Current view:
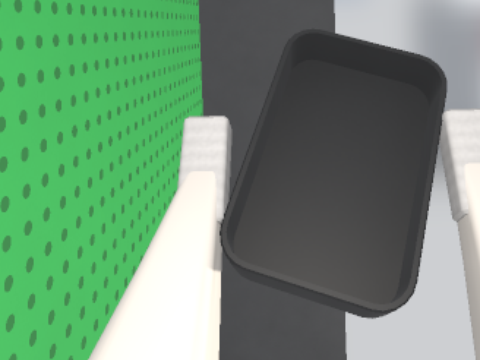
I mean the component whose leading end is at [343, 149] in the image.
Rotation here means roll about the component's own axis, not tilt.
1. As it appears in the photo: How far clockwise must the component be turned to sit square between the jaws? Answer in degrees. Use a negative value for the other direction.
-18
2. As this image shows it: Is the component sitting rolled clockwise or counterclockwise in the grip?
clockwise
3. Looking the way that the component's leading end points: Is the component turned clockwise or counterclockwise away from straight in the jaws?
counterclockwise
